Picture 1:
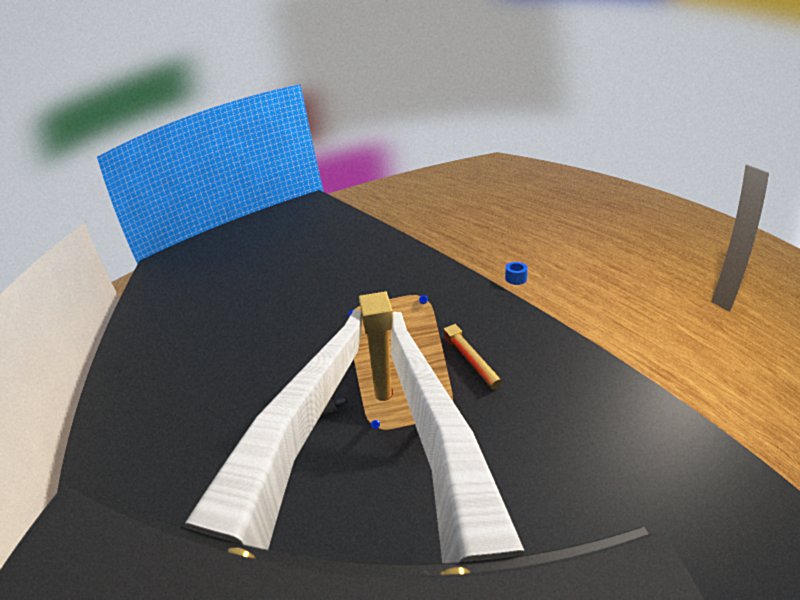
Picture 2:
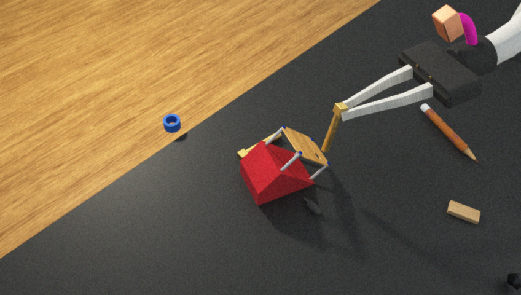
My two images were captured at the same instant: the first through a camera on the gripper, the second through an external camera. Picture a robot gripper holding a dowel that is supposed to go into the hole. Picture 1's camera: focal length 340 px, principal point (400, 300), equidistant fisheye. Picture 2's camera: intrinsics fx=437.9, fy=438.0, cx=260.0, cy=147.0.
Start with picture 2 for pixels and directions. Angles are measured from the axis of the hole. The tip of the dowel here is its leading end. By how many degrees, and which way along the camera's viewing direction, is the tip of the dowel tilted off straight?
27° away from the camera
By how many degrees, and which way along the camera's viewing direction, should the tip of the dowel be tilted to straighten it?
27° toward the camera
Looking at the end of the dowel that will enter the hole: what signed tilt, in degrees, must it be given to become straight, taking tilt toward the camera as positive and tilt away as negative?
27°
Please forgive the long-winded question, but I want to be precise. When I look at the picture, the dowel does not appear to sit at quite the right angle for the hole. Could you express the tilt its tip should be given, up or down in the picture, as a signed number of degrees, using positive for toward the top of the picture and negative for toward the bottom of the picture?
+21°
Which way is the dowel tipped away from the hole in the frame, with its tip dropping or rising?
dropping
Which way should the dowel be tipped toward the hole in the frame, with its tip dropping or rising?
rising
